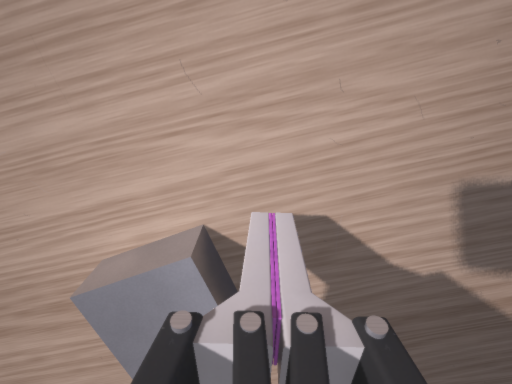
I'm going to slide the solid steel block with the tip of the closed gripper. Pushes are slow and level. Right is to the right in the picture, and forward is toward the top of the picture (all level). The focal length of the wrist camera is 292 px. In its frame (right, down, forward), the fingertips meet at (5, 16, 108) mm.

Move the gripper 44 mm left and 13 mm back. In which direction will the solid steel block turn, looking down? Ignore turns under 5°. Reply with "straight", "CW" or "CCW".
CCW

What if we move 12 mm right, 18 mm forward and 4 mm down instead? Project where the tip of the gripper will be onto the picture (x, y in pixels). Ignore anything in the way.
(304, 185)

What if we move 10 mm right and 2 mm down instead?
(298, 232)

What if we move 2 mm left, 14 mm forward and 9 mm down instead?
(265, 190)
